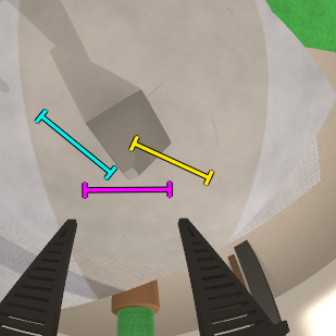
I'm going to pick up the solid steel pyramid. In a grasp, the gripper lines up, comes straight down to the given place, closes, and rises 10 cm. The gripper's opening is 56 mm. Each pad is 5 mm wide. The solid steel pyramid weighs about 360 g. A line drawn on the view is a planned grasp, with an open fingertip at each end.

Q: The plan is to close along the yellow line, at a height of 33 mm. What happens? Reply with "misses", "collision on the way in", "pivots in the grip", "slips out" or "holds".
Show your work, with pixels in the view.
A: Open fingertips: (134, 143) and (208, 177)
Way in: a finger hits the solid steel pyramid at (133, 166).
Answer: collision on the way in
